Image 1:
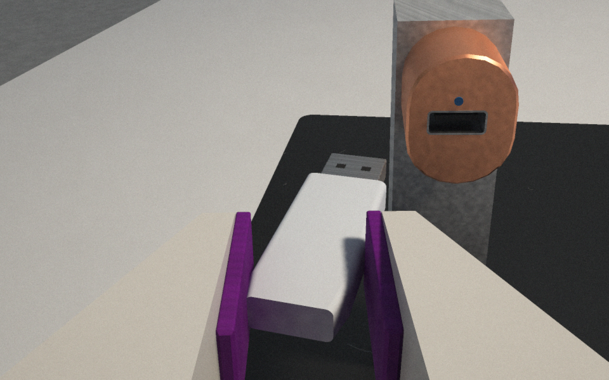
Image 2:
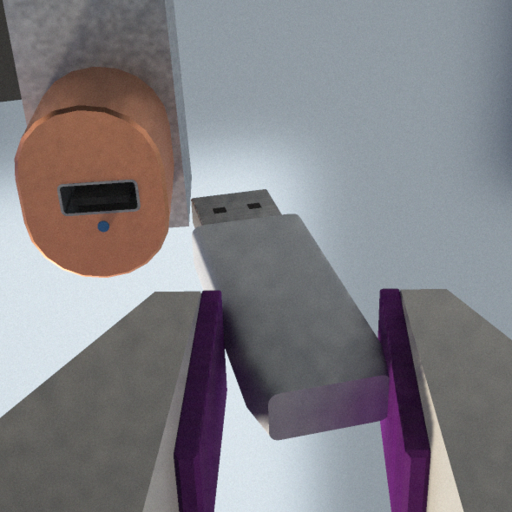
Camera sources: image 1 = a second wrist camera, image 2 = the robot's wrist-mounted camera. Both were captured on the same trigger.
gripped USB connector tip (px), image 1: (358, 164)
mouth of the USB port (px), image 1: (456, 122)
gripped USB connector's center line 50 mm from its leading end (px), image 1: (292, 310)
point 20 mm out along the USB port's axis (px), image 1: (468, 162)
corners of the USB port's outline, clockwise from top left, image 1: (429, 112), (486, 112), (484, 132), (428, 133)
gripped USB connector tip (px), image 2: (229, 206)
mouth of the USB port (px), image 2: (99, 197)
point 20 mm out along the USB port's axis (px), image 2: (84, 253)
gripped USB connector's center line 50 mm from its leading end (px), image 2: (324, 396)
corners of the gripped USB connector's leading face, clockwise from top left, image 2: (190, 197), (266, 188), (267, 214), (192, 223)
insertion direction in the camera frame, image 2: [-0.08, -0.48, 0.87]
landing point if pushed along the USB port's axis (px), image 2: (228, 170)
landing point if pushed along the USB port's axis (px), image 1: (359, 136)
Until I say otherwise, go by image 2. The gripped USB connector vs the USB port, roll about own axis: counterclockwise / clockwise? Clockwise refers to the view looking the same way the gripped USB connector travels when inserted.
clockwise
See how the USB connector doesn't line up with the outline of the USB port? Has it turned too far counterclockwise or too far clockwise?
clockwise
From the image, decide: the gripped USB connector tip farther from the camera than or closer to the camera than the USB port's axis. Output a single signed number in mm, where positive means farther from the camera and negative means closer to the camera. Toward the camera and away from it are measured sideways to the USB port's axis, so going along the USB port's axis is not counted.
-8.2
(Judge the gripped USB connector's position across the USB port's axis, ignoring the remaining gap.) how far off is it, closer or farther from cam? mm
closer, 8.2 mm
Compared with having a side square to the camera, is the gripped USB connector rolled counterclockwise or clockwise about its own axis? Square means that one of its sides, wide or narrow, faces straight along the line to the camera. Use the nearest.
clockwise
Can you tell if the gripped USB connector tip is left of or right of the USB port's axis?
right
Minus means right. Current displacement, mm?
-21.0 mm
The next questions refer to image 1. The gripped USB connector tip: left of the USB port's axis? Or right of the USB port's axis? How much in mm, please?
left, 22.5 mm
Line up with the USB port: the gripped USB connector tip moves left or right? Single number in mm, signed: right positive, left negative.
22.5
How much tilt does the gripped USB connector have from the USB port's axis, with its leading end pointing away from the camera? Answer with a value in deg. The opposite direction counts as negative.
2
